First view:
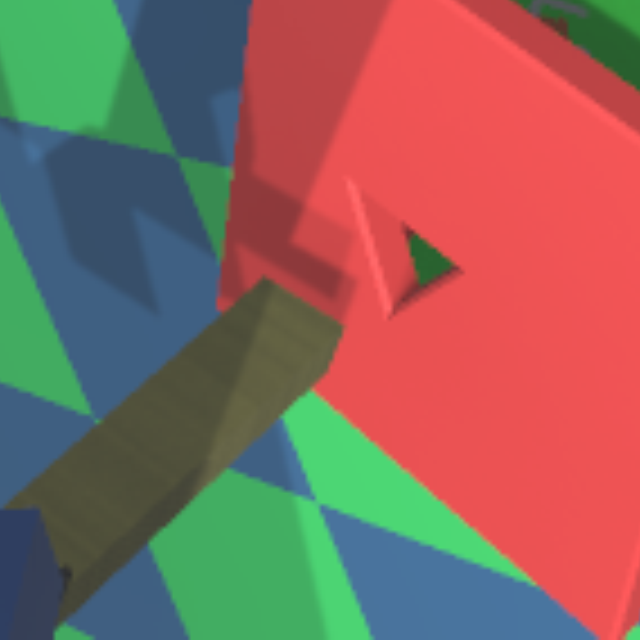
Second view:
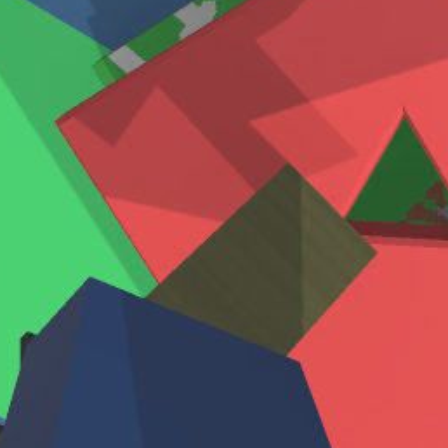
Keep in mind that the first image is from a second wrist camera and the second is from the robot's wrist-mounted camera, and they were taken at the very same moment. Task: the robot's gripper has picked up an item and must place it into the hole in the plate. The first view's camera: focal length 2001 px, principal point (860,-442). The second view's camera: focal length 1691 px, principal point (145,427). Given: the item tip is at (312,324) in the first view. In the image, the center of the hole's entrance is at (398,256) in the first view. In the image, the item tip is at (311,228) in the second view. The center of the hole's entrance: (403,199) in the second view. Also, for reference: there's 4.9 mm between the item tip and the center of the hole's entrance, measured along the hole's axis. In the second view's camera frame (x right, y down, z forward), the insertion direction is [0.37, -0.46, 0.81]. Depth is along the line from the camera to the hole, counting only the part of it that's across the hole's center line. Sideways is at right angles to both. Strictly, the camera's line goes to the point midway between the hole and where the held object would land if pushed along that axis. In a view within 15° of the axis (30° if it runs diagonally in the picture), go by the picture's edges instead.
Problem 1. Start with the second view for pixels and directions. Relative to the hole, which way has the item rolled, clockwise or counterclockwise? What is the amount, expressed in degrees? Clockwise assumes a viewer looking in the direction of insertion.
Counterclockwise, 16°
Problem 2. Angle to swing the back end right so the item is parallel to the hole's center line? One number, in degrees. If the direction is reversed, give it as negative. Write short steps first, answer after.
Tip at (311,228)
10 mm back along its center line: (238,303)
If it were straight, that would be at (261,292)
The difference has a component of 23.5 px left
At about 16.82 px/mm, that's 23.5 / 16.82 = 1.4 mm
Its back end leans asin(1.4 / 10) = 8° that way, so its tip points right
So: +8
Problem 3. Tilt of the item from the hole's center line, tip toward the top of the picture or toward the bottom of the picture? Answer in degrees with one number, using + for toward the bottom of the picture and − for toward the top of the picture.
-6
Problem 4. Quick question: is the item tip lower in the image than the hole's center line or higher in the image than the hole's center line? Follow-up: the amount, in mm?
Lower, 0.7 mm
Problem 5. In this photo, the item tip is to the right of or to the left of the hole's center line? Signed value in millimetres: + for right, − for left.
-4.5
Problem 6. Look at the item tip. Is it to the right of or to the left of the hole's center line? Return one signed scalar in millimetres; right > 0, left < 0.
-4.5
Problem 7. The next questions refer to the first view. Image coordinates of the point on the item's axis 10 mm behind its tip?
(186,441)
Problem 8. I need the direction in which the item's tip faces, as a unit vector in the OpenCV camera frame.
[0.57, -0.44, 0.69]
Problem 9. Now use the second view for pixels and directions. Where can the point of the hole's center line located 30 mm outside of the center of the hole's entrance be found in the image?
(253,416)
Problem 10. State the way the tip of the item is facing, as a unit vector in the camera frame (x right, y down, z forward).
[0.49, -0.51, 0.70]
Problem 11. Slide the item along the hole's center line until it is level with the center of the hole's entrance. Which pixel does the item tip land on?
(333,200)
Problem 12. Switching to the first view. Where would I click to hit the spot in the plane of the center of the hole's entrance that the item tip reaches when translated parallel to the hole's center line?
(368,280)
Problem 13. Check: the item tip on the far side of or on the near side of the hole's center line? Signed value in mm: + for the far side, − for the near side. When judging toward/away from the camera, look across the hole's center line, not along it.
+4.5
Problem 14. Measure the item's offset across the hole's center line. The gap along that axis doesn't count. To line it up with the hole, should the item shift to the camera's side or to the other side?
the camera's side
